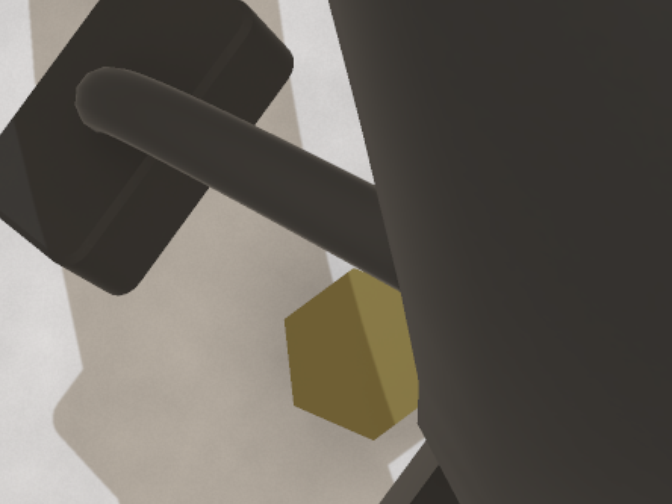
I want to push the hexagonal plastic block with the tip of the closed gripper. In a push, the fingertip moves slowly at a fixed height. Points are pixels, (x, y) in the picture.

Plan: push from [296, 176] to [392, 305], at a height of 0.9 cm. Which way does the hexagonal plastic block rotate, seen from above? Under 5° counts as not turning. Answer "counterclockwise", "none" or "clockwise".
clockwise
